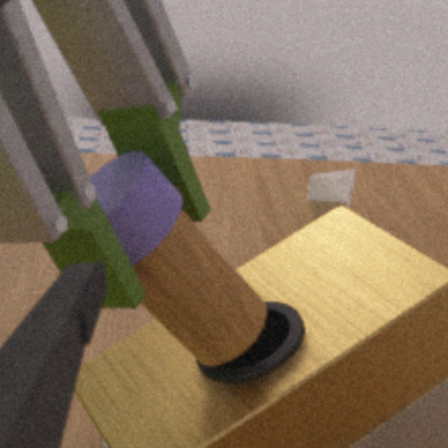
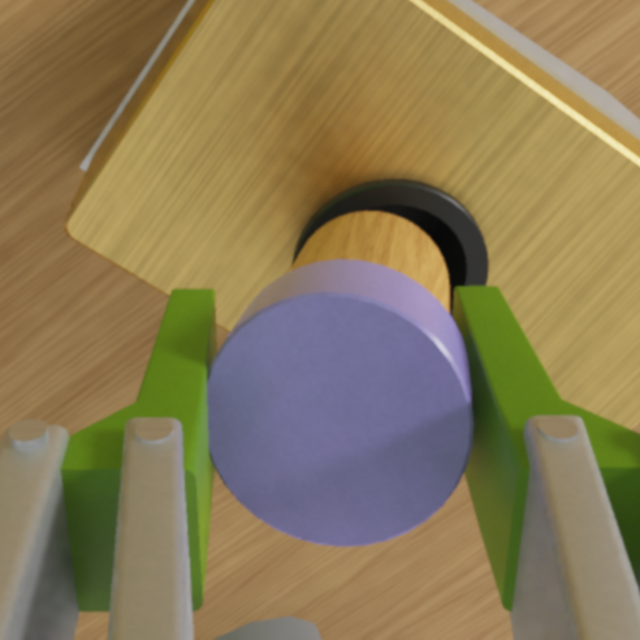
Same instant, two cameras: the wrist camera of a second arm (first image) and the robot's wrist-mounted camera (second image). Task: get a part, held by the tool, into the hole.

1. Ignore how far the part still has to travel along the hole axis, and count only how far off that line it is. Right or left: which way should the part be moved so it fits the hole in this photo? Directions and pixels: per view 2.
right
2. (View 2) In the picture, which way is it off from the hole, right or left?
left
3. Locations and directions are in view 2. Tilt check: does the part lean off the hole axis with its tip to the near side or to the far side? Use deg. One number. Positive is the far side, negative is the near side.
14
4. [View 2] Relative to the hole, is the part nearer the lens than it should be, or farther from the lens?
Nearer
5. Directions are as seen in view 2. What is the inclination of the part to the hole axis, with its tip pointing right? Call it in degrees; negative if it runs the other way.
6
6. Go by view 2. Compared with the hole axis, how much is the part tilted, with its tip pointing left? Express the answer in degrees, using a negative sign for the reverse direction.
-6
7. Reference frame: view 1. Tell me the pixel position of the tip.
(233, 333)
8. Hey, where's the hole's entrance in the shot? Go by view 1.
(247, 337)
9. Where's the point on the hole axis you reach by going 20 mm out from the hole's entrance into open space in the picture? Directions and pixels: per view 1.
(228, 294)
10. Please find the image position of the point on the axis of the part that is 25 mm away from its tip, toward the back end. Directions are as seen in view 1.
(190, 287)
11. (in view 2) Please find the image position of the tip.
(370, 284)
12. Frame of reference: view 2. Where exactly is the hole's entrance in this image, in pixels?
(390, 274)
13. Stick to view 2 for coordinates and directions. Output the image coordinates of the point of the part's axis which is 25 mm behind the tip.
(360, 320)
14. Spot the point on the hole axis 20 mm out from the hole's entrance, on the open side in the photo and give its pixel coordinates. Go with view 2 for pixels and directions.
(401, 322)
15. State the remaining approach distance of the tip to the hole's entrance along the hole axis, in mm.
6.4 mm
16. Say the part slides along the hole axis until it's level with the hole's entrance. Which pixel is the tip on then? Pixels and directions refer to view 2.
(367, 269)
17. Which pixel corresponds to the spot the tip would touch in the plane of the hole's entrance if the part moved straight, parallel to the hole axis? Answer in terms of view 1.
(239, 346)
